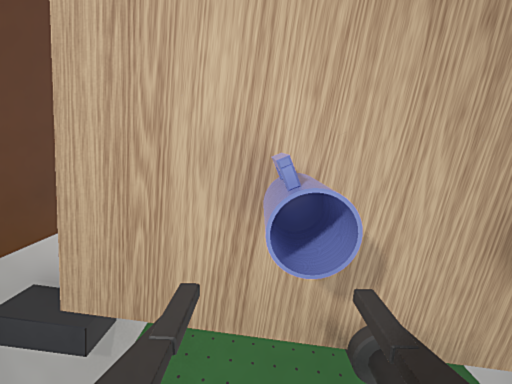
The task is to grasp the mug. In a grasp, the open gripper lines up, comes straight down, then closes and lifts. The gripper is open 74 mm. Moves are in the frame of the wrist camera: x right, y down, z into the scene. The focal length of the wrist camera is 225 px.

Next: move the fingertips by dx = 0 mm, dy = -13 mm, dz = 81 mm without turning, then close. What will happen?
It's held firmly, and lifts cleanly.

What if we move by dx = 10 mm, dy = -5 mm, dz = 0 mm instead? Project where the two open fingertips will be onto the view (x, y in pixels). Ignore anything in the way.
(221, 278) and (374, 283)
